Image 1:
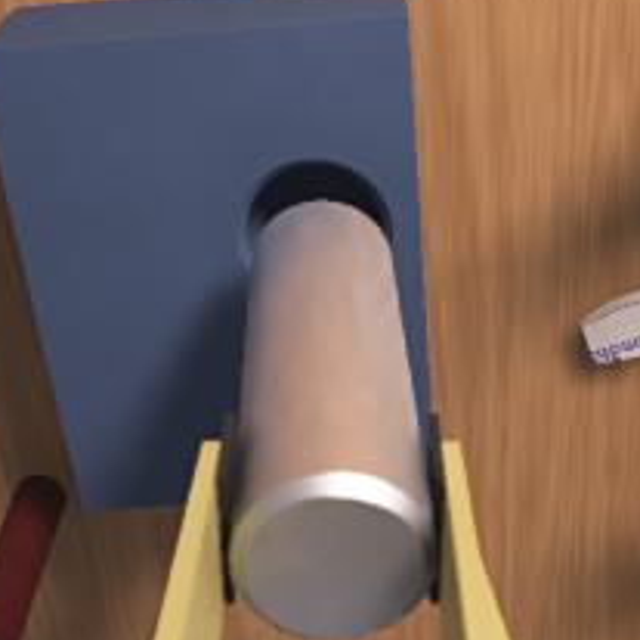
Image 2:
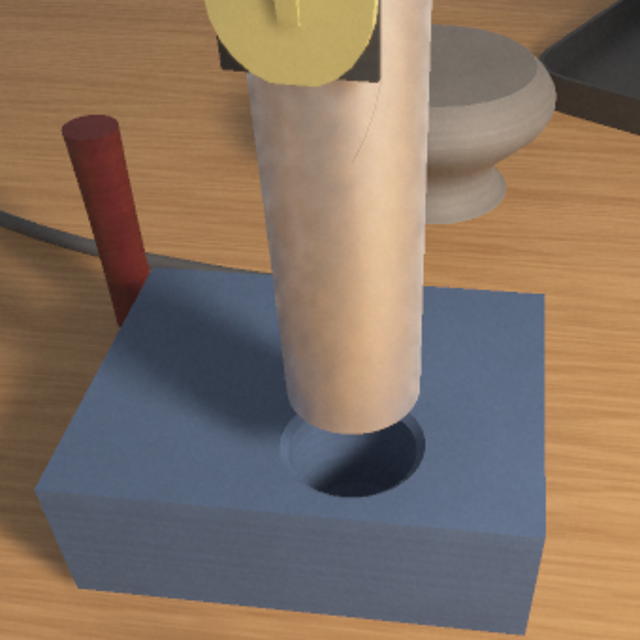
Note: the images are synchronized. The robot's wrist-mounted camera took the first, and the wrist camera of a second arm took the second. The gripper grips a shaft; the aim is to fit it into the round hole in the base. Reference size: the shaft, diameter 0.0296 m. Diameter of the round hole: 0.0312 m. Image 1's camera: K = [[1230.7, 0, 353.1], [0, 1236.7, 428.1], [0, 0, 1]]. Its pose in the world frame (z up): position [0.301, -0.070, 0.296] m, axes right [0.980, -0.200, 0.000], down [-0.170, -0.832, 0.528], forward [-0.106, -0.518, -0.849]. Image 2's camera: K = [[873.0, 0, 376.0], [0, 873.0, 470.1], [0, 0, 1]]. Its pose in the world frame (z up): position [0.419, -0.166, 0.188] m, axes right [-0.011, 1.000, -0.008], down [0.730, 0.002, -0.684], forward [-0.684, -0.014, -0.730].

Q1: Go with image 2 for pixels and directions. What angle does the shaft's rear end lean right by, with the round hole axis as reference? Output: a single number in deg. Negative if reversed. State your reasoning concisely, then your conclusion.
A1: Tip at (353, 392)
50 mm back along its center line: (344, 192)
If it were straight, that would be at (346, 187)
The difference has a component of 2.3 px left
At about 5.5 px/mm, that's 2.3 / 5.5 = 0.4 mm
Its rear end leans asin(0.4 / 50) = 0° that way
So: 0
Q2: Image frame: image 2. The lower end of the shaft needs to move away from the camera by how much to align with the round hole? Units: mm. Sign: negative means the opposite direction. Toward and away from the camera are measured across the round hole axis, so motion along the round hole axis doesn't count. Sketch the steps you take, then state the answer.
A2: Image 2: tip at (353, 392), round hole at (352, 443)
Image 1: tip at (321, 264), round hole at (314, 235)
Let g be the gap along the axis, d the offset away from image 2's camera, and s the offset to the right in image 2
s ≈ 0.7 mm
In image 2 it looks 11.4 mm out along the axis: 0.71 g + 0.71 d = 11.4
In image 1 it looks 1.8 mm across the axis (right is positive): -0.94 d - 0.33 s = 1.8
Solving: g = 18.2 mm, d = -2.2 mm
So: 2.2
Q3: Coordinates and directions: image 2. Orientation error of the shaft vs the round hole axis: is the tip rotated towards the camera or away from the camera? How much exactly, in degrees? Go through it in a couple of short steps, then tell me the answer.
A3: If it were straight, the shaft would be seen about 48° from end-on
It's seen about 46° from end-on
Its rear end leans 48 - 46 = 2° towards the camera, so its tip points away from the camera
So: 2° away
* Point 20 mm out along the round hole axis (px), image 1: (312, 272)
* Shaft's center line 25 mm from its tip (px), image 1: (323, 317)
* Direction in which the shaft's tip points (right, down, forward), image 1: [-0.04, -0.53, 0.85]
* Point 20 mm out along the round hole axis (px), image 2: (350, 380)
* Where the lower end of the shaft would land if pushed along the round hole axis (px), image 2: (355, 449)
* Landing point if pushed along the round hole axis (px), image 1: (323, 229)
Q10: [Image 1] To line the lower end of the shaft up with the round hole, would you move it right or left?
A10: Left
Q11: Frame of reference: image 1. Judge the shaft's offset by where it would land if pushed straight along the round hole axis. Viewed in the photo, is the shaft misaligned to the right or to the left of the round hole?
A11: Right
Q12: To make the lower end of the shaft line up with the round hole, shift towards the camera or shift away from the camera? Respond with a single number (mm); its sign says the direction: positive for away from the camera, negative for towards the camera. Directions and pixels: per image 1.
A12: 1.4
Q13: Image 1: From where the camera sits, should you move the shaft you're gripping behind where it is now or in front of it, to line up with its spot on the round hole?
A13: Behind
